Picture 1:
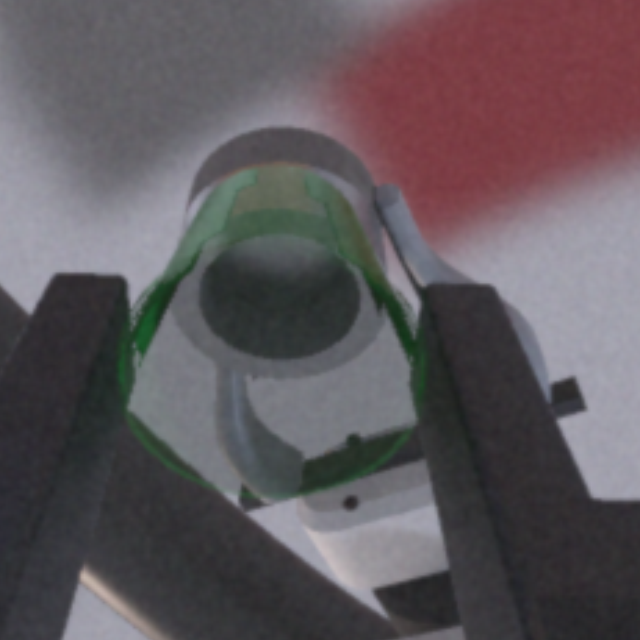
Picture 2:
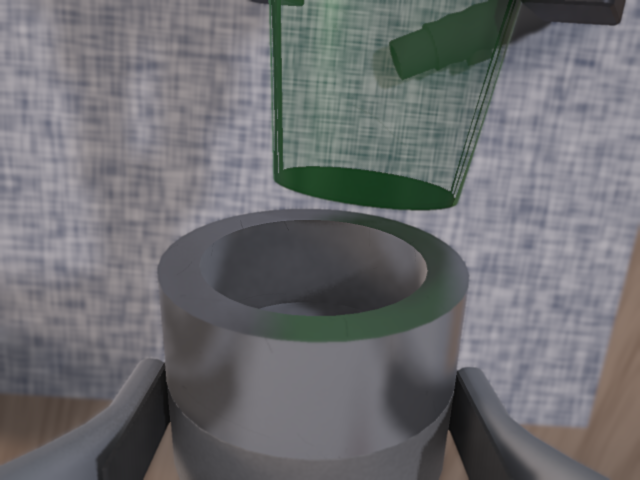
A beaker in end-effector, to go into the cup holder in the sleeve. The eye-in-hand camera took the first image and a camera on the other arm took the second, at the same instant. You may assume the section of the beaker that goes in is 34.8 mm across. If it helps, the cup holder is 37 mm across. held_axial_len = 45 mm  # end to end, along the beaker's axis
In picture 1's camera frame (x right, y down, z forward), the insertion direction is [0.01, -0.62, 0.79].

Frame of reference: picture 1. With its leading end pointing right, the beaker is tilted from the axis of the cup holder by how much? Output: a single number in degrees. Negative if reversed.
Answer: -1
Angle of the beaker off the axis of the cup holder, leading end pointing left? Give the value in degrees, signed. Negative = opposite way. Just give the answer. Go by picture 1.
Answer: 1
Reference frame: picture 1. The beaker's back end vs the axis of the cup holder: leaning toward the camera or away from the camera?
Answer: toward
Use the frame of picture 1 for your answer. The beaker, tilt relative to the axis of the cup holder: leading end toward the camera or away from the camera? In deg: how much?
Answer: away, 9°
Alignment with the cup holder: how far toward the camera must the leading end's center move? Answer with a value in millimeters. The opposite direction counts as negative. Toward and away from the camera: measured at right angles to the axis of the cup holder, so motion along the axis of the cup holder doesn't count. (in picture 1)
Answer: -20
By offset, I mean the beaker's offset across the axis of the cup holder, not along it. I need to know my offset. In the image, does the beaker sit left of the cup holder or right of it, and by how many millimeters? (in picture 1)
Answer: Left of it, 1 mm
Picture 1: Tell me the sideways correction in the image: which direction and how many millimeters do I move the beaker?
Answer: Right, 1 mm
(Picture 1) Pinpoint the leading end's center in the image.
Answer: (276, 246)
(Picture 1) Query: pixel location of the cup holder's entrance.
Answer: (279, 301)
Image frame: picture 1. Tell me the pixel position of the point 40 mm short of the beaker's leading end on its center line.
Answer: (273, 364)
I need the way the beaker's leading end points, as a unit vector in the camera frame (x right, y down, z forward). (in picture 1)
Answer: [-0.01, -0.49, 0.87]
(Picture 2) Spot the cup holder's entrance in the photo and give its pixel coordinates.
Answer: (313, 259)
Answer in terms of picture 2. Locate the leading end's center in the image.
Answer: (364, 187)
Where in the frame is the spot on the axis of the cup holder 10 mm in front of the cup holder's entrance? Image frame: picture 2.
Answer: (314, 202)
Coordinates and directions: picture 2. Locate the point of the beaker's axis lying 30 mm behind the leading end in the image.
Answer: (388, 18)
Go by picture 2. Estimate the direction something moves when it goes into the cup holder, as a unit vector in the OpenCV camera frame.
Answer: [-0.02, 0.92, 0.40]
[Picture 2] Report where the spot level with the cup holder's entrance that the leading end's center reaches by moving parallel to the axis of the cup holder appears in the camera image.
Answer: (362, 221)
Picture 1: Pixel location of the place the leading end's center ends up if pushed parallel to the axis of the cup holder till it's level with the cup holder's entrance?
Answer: (277, 226)
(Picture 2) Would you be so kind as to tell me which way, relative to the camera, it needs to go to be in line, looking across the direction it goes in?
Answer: Toward the camera
